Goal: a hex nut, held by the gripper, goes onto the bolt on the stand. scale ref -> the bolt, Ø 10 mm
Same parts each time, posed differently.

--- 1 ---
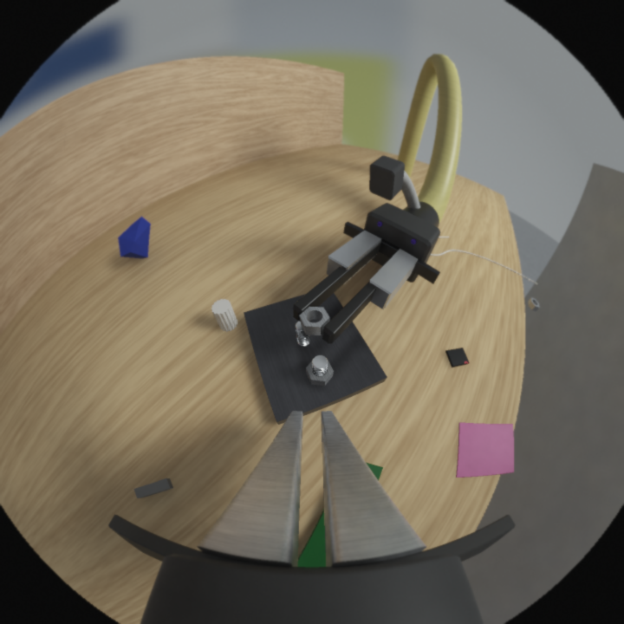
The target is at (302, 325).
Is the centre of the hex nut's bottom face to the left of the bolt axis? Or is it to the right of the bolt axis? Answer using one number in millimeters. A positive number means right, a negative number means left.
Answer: 8

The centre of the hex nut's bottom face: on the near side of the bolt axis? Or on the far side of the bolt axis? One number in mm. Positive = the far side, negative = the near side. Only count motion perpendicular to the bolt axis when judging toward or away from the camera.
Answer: -8

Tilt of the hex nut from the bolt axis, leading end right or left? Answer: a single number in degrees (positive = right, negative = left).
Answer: 3

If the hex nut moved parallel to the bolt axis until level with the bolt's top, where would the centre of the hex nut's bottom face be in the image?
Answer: (315, 334)

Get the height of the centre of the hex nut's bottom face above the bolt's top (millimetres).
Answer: 11

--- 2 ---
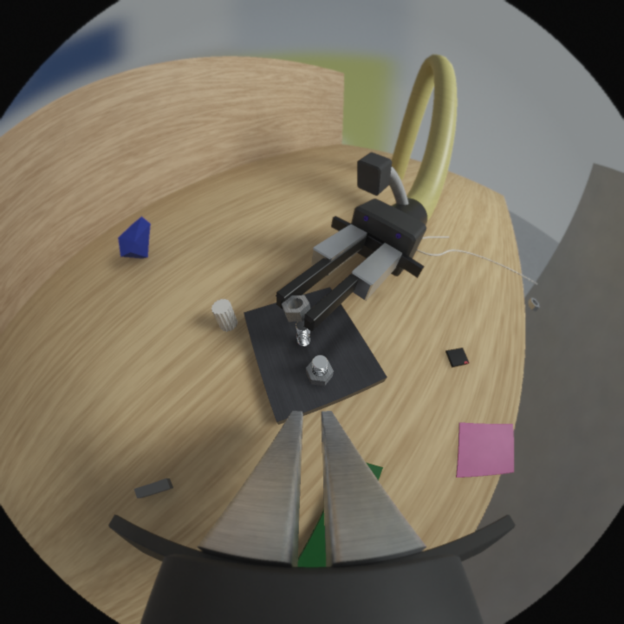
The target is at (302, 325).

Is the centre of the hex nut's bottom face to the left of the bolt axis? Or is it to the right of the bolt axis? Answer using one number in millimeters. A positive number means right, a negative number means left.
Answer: -3

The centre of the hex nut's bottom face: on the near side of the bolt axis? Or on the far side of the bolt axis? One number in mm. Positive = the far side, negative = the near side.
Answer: 1

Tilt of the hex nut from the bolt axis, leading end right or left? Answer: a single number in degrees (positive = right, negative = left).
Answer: 9

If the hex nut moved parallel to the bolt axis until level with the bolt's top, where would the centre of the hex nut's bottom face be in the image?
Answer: (298, 323)

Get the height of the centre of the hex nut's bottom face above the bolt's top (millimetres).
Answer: 11

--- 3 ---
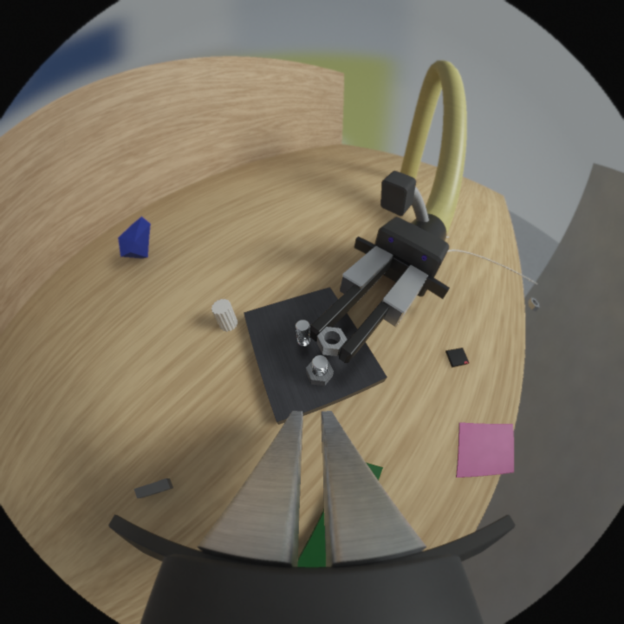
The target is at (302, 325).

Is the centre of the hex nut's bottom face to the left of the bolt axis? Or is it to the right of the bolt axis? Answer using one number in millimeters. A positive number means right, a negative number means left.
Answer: 19

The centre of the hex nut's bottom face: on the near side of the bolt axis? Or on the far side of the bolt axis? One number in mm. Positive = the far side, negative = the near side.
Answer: -16

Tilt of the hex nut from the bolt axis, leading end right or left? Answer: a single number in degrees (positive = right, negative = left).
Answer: -1

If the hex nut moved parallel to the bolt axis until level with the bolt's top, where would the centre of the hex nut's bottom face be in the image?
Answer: (331, 345)

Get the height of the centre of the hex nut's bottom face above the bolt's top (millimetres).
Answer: 1

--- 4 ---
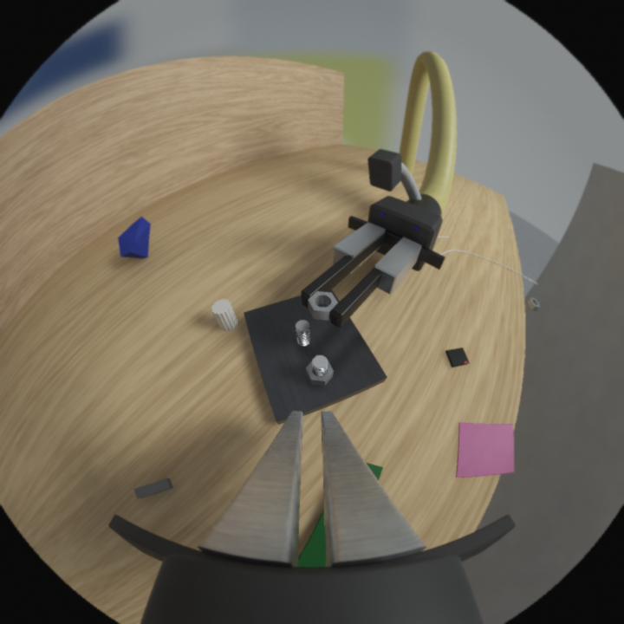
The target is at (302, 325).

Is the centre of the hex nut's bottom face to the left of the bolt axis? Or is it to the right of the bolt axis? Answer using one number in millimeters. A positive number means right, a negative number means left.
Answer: 13

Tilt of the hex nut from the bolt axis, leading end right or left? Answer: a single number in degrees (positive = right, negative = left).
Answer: 0

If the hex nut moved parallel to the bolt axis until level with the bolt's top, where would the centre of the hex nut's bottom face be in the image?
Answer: (321, 325)

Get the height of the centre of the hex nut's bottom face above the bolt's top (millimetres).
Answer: 16

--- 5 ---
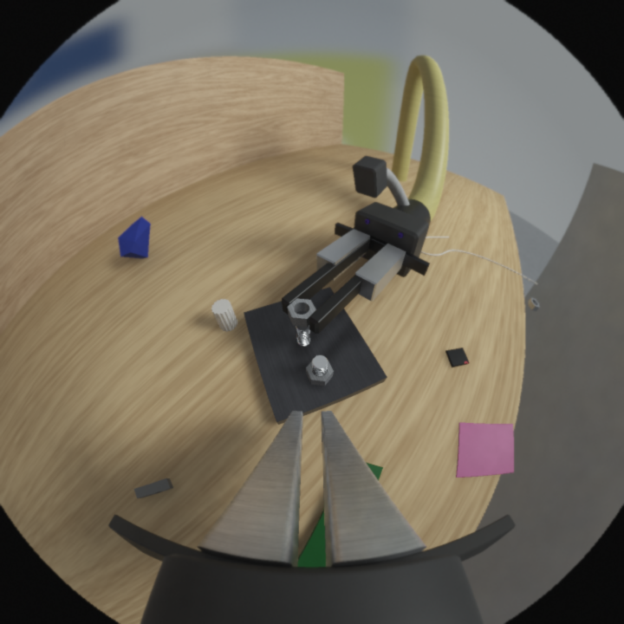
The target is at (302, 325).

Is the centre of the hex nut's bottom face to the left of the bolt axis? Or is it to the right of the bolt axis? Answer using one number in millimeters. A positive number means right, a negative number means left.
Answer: 0

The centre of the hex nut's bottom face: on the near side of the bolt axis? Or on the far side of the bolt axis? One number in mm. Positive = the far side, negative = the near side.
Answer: 0

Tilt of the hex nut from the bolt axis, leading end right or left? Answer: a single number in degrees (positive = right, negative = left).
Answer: 0

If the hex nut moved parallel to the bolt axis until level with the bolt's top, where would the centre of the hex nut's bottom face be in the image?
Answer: (302, 325)

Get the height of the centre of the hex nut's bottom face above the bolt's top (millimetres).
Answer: 9

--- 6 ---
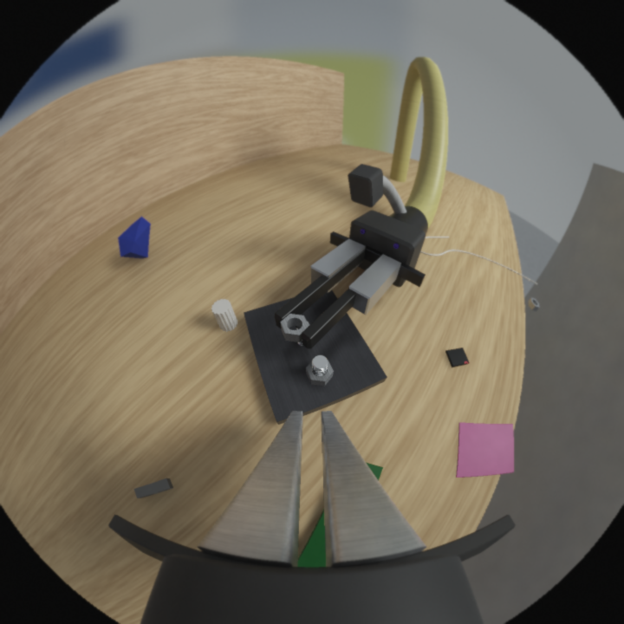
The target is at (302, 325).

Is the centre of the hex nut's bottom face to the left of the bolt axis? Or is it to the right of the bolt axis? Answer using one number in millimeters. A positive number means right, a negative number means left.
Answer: -6

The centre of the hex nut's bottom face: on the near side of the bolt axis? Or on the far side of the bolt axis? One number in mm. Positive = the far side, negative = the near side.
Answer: -7

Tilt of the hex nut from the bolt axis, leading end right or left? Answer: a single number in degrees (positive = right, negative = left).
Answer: -2

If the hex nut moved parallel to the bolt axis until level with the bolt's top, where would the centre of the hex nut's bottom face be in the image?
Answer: (295, 333)

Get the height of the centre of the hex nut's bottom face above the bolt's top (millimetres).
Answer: 2

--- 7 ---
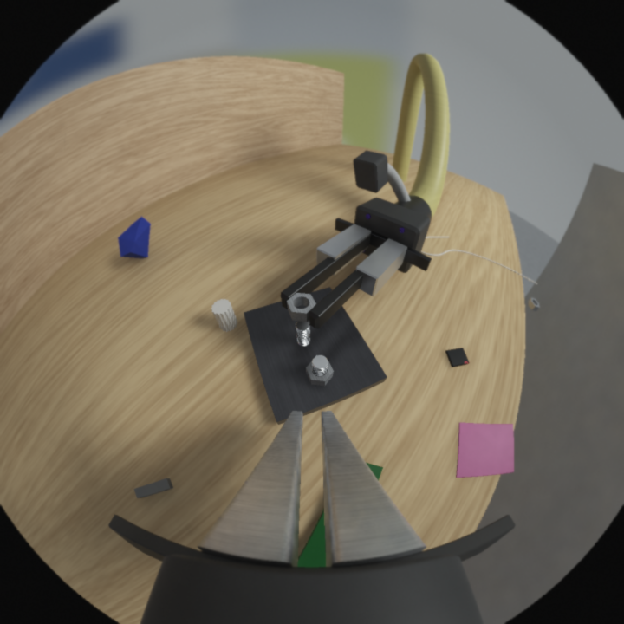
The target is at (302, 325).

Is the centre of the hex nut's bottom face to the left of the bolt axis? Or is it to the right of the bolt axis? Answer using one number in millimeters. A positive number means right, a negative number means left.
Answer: 0

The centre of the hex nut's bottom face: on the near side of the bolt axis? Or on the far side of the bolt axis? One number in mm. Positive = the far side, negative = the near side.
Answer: 0

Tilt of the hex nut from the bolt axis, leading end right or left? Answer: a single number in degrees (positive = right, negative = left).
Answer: 0

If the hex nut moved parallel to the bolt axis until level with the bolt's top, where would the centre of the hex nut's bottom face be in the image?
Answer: (302, 325)

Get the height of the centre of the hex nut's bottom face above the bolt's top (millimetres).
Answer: 15

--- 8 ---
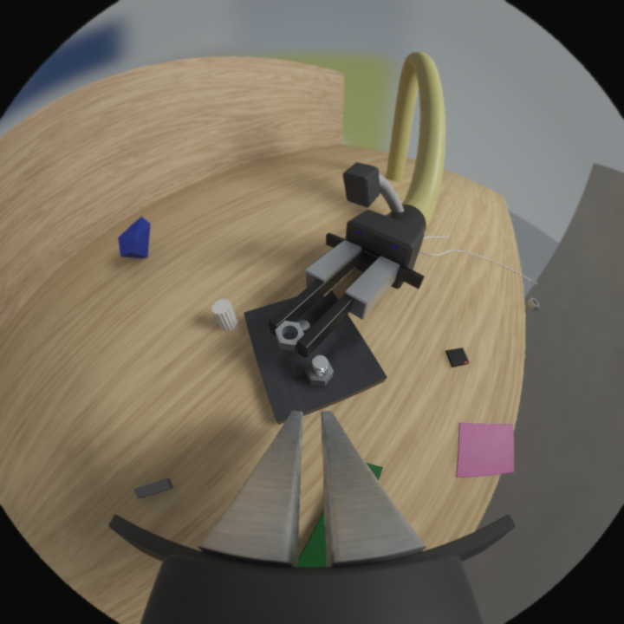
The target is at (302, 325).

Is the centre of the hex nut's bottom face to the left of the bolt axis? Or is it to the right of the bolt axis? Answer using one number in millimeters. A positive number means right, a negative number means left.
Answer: -10

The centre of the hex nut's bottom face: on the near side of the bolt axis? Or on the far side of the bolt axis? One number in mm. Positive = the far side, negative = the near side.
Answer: -12

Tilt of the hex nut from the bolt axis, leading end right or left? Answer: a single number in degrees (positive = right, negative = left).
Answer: -6

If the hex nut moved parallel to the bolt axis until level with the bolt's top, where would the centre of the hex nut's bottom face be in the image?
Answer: (289, 341)

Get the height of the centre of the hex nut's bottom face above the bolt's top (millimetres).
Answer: 3
